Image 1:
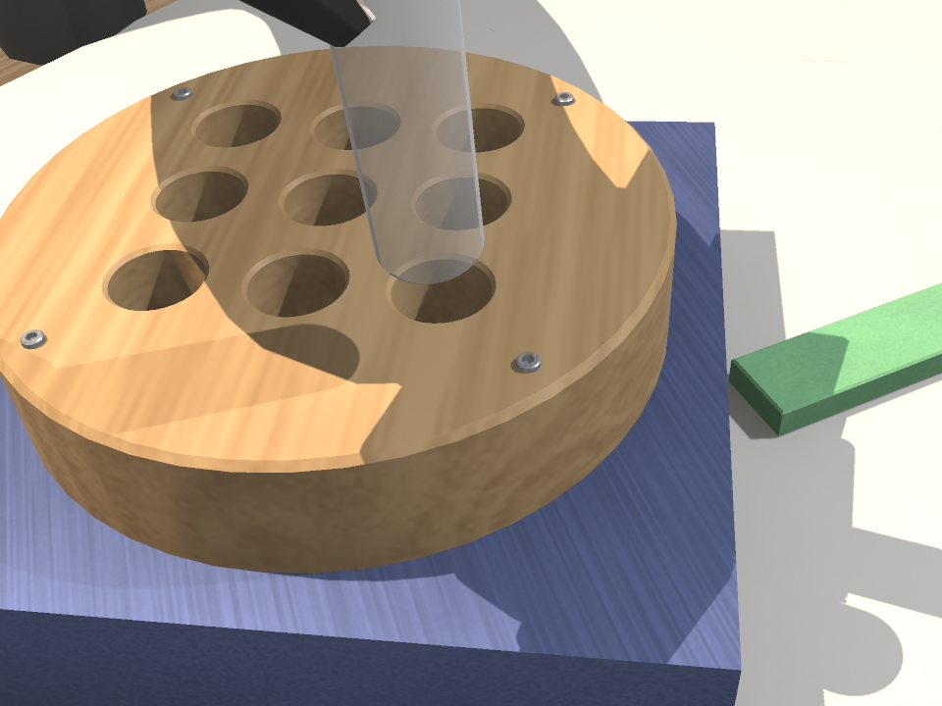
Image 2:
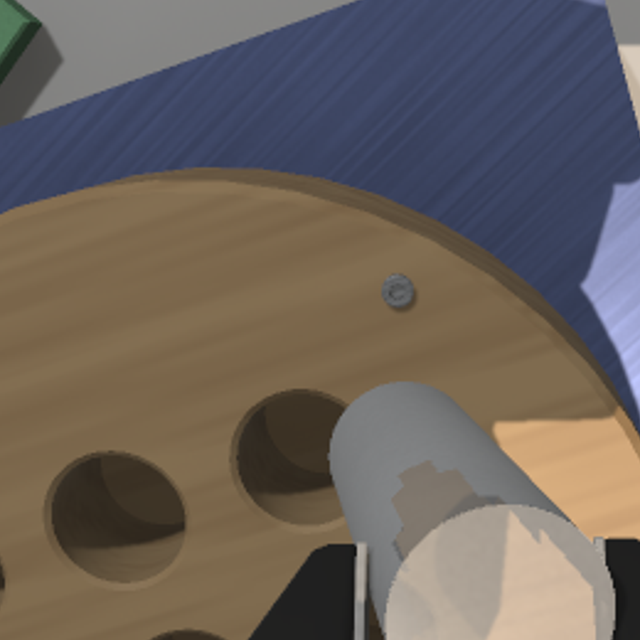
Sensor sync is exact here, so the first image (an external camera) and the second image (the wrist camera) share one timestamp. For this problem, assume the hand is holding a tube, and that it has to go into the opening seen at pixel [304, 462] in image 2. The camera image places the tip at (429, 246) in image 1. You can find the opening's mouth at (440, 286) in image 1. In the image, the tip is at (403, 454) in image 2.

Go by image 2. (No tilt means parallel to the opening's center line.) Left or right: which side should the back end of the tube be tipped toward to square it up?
Left
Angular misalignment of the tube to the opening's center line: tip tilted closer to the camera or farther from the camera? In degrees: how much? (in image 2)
Farther, 7 deg
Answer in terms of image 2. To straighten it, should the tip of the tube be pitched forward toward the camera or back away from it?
The tip should be pitched forward toward the camera.
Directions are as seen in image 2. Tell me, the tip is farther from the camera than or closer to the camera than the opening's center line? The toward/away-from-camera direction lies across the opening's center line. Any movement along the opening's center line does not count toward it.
Closer
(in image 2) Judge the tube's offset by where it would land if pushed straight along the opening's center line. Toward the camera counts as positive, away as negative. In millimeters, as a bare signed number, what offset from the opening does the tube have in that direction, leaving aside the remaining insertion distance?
12.0
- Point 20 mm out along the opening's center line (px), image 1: (432, 200)
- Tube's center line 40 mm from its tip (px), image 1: (398, 51)
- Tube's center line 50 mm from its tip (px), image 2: (475, 573)
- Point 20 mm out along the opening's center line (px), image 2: (285, 506)
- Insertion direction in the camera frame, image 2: [0.00, -0.34, 0.94]
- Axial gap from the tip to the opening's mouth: 22.6 mm
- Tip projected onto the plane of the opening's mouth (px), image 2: (411, 410)
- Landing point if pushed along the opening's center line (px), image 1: (440, 346)
